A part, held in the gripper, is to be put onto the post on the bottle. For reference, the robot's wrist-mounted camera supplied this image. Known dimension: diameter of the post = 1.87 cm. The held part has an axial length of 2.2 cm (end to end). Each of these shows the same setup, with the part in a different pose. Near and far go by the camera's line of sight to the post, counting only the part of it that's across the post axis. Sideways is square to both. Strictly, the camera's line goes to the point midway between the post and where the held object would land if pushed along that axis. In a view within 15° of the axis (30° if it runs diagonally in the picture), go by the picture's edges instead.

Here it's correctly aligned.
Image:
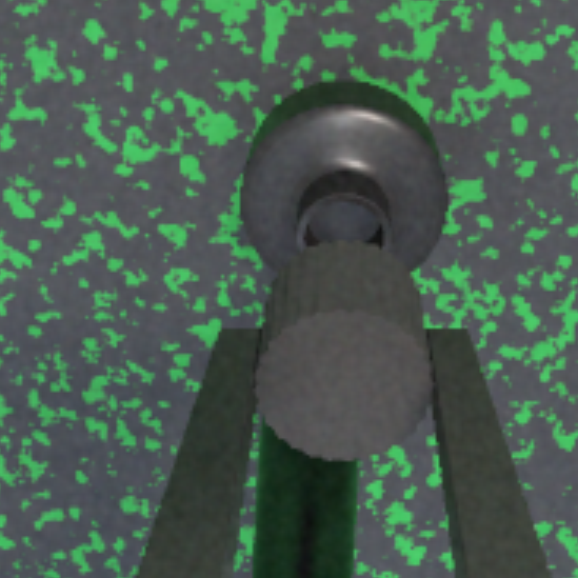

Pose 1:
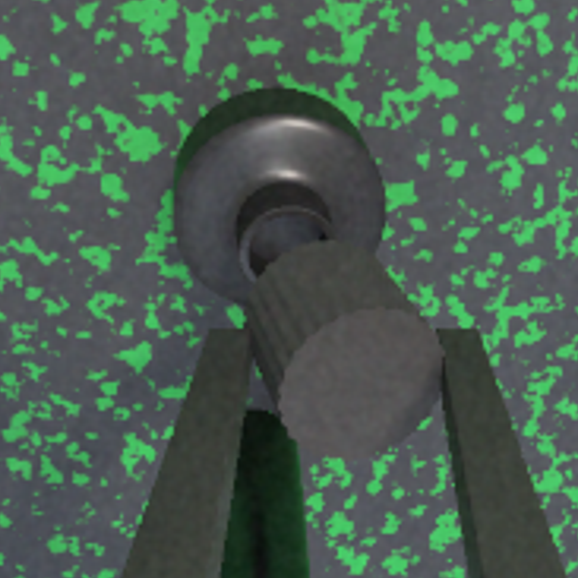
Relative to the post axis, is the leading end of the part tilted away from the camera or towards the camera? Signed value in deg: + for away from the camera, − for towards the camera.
-2

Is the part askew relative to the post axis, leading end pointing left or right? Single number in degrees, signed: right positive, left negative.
-10

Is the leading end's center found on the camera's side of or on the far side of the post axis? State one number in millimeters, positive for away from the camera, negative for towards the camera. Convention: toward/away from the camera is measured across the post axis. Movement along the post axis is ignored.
0.5
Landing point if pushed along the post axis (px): (304, 252)
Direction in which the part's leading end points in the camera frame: [-0.31, -0.36, 0.88]

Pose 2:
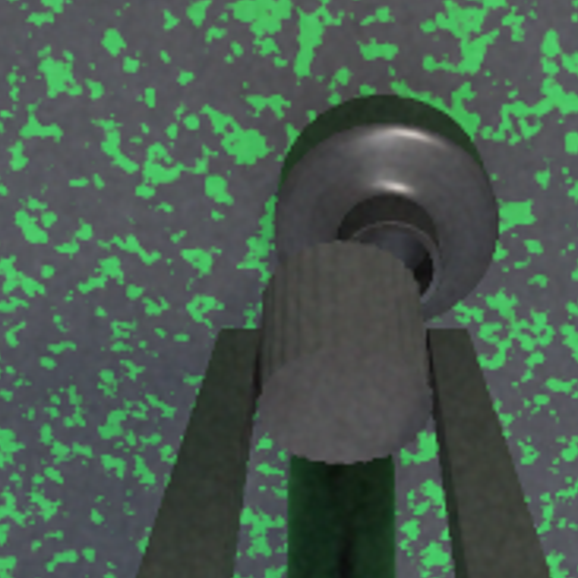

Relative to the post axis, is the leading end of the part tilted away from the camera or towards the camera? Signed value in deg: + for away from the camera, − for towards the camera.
-15

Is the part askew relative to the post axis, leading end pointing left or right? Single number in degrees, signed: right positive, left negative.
-1

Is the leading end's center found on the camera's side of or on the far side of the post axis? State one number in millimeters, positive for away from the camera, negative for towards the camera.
-0.6
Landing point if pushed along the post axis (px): (341, 269)
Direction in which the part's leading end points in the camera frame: [-0.03, -0.59, 0.80]

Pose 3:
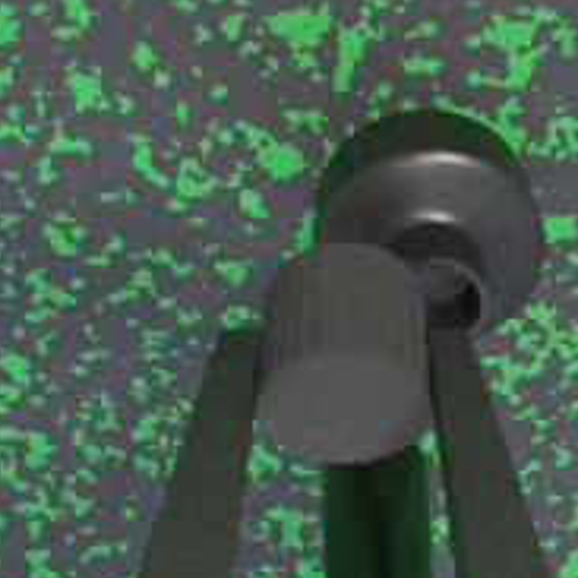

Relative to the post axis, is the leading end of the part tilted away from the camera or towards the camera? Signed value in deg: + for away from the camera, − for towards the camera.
-11

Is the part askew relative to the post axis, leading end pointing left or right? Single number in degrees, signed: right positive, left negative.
1

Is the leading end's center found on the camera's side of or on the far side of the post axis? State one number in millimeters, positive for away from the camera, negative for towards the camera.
-5.4
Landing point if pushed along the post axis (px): (344, 286)
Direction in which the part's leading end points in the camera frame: [0.01, -0.62, 0.79]

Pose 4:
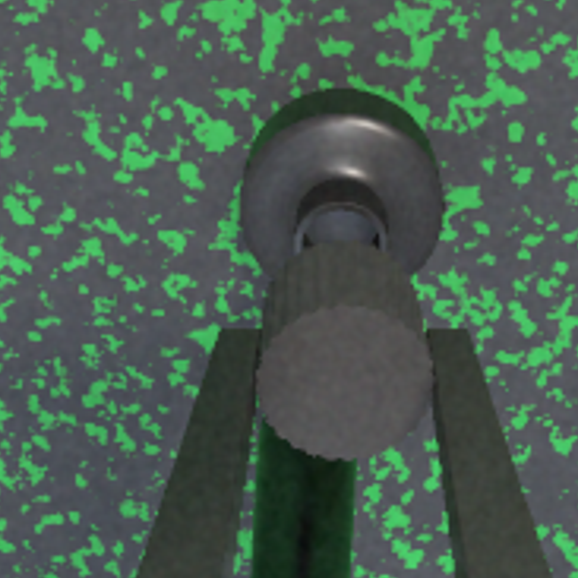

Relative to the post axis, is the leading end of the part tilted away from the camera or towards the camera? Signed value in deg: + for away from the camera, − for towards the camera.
2

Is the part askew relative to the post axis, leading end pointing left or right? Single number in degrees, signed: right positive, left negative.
-2

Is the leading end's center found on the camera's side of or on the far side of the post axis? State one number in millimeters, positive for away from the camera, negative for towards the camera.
-1.8
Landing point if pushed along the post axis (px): (341, 238)
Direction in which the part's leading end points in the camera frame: [-0.03, -0.34, 0.94]

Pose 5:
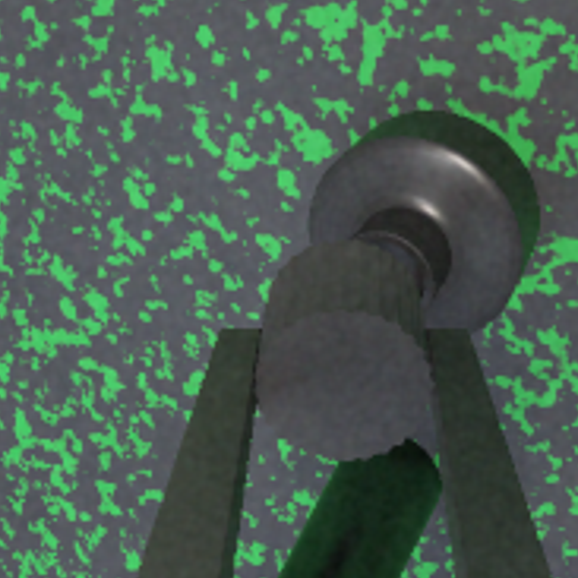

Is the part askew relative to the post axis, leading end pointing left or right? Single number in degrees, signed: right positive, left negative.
-18

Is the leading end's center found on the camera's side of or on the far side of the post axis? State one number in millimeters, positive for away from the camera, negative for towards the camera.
-0.1
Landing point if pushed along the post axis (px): (373, 272)
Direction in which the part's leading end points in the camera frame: [0.00, -0.37, 0.93]

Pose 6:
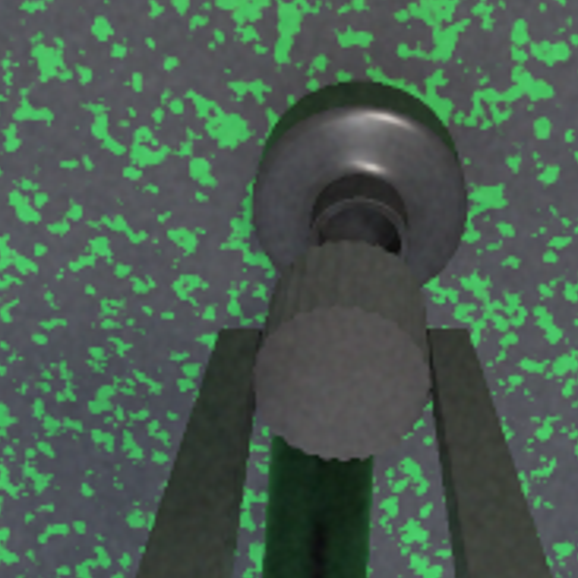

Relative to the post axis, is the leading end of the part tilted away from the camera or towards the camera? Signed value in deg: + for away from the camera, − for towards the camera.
1

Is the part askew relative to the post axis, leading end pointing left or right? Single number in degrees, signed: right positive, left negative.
2

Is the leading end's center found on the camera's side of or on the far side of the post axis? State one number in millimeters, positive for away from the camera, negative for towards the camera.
2.8
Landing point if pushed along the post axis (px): (349, 259)
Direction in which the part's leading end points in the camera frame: [0.05, -0.34, 0.94]
